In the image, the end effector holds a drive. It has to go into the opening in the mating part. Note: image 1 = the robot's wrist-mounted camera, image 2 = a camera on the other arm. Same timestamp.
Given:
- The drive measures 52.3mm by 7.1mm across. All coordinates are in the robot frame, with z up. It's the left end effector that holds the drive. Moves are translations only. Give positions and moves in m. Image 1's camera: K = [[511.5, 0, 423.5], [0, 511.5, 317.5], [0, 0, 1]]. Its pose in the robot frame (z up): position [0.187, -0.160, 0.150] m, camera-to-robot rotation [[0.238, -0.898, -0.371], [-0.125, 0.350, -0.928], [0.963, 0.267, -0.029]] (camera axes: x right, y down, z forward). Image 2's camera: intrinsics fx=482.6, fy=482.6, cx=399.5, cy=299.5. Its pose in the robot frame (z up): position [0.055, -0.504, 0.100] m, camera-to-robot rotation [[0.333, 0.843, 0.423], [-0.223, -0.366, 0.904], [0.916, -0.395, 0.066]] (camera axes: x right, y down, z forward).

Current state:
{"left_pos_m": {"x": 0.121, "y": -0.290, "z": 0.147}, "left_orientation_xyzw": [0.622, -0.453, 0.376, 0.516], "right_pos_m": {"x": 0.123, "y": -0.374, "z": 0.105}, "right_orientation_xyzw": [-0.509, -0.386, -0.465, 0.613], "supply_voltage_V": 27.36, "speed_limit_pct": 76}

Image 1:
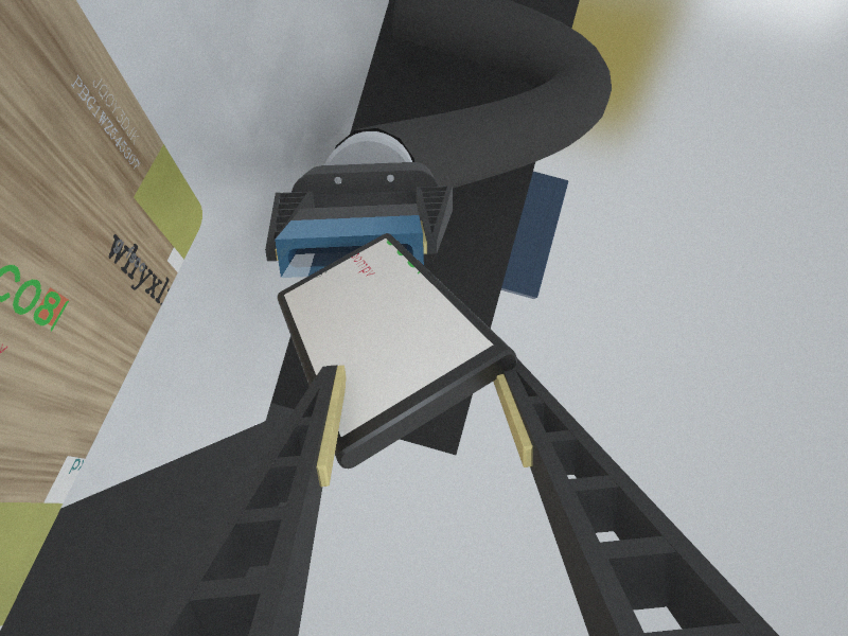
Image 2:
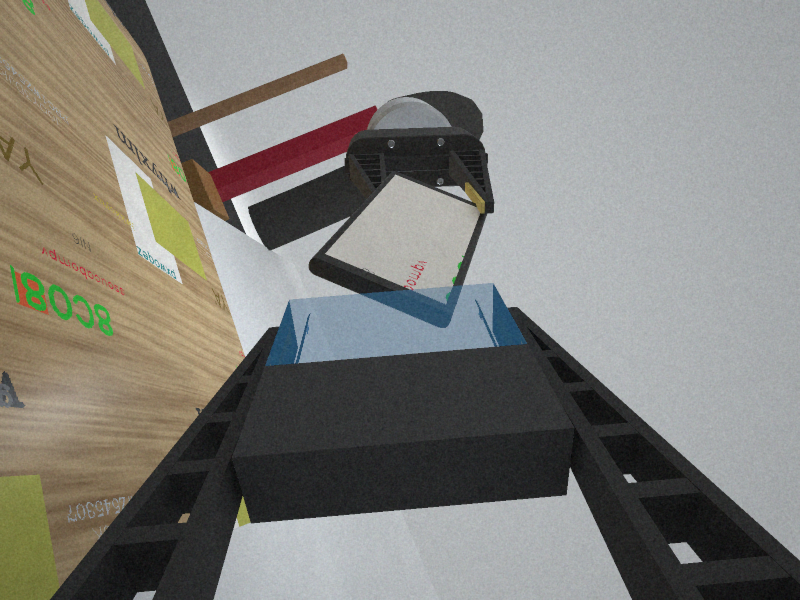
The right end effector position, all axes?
{"x": 0.123, "y": -0.374, "z": 0.105}

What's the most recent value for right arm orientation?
[-0.509, -0.386, -0.465, 0.613]

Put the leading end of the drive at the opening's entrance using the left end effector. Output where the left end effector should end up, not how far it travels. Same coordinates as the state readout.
{"x": 0.123, "y": -0.306, "z": 0.148}
